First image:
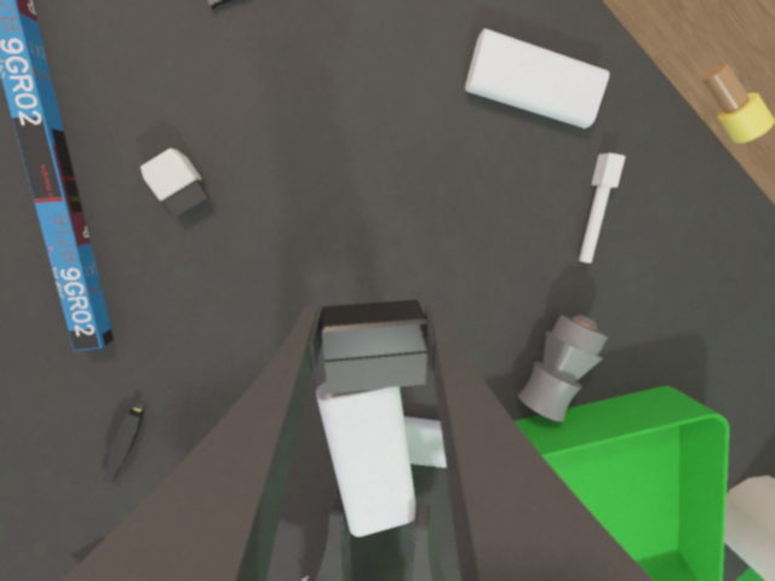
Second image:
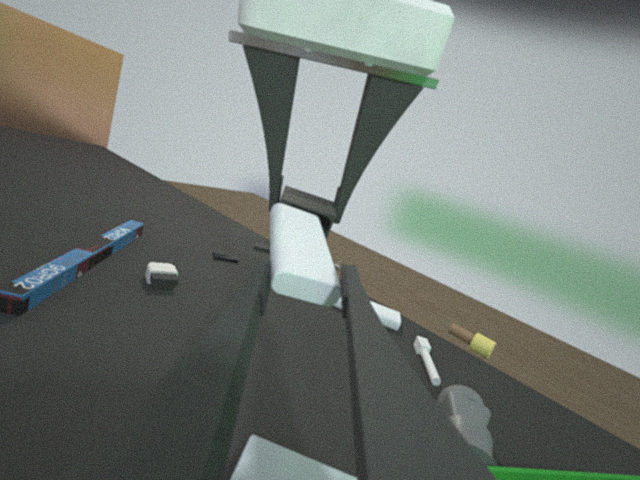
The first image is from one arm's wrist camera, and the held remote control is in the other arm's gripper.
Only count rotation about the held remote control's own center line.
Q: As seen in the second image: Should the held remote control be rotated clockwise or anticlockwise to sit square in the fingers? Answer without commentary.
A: Anticlockwise
